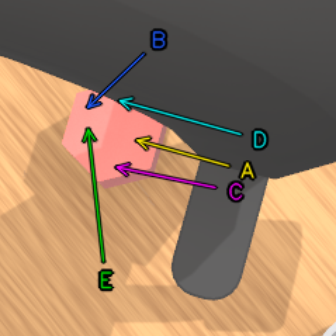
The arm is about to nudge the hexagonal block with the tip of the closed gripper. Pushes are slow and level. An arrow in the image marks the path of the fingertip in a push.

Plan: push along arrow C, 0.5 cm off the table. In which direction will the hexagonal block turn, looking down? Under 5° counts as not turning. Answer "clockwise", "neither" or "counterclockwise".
clockwise
